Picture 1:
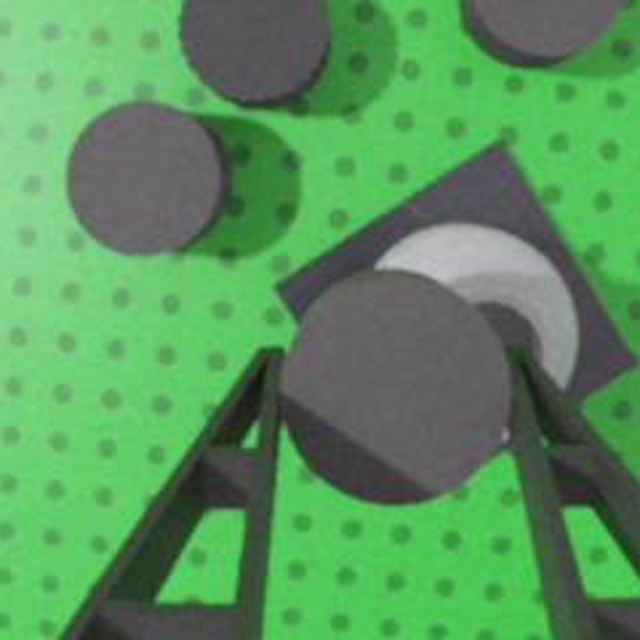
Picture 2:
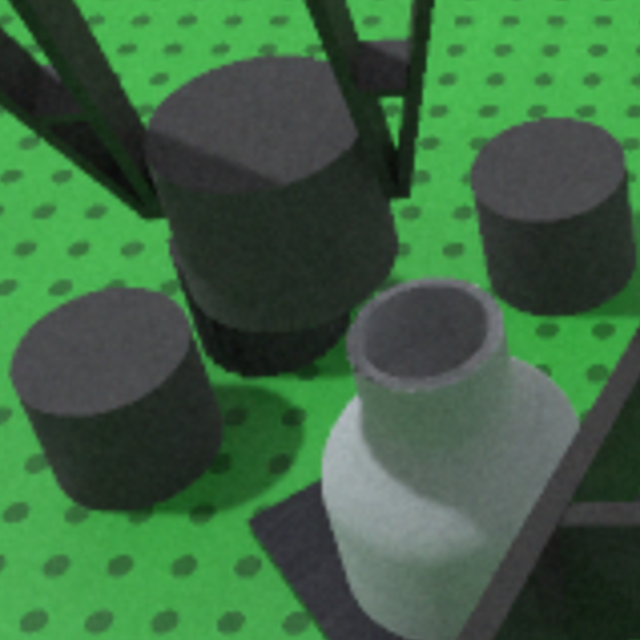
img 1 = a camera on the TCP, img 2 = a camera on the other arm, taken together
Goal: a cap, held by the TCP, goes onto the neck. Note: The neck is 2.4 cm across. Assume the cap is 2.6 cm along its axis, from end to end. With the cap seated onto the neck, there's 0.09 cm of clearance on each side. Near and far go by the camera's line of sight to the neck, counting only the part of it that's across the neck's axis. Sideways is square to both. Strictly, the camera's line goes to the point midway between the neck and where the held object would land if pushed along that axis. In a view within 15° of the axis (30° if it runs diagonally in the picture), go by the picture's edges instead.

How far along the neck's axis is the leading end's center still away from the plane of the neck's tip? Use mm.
16 mm
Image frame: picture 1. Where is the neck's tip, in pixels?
[486, 360]
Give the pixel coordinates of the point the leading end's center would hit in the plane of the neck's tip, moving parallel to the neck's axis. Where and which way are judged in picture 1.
[386, 353]
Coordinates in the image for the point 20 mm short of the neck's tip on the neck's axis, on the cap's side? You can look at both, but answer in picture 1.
[501, 379]
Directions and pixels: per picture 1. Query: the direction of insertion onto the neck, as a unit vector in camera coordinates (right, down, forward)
[-0.01, -0.15, 0.99]
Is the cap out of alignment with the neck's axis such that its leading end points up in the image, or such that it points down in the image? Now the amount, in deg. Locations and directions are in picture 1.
down, 1°
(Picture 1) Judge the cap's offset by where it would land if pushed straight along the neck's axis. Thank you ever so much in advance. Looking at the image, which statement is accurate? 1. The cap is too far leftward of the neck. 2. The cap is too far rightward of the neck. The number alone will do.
1
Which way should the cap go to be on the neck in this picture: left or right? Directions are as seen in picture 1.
right
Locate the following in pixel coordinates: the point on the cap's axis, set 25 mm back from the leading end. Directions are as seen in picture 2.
[258, 128]
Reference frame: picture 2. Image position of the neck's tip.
[424, 330]
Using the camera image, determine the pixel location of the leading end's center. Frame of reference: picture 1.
[389, 367]
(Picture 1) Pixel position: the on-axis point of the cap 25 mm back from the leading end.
[395, 391]
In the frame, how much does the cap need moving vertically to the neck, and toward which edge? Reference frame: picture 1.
1 mm, toward the bottom edge
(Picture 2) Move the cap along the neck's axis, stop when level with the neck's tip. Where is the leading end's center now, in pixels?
[316, 334]
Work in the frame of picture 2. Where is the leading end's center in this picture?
[295, 259]
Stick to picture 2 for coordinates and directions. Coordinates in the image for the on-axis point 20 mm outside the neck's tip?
[403, 236]
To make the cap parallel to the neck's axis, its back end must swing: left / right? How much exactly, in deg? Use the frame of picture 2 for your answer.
0°
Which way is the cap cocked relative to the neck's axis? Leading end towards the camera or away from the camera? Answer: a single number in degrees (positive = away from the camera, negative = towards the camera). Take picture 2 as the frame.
-1
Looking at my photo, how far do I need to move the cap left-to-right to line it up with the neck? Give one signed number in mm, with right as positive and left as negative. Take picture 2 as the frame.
+16 mm
